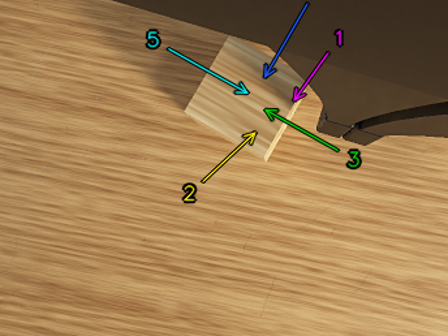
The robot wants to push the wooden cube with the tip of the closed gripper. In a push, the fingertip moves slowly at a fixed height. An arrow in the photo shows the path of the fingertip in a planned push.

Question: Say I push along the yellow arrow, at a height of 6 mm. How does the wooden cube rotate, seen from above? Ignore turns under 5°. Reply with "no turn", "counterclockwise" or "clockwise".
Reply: counterclockwise
